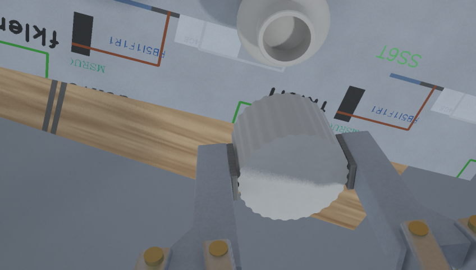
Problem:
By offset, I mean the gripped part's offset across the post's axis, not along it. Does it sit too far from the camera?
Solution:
Yes.
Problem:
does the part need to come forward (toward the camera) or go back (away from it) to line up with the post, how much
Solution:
forward, 5 mm
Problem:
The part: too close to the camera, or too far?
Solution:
Too far
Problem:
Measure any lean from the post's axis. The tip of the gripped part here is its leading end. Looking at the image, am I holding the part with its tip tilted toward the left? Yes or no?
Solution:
Yes
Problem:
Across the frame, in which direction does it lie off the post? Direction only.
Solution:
left
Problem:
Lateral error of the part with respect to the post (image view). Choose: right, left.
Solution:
Left
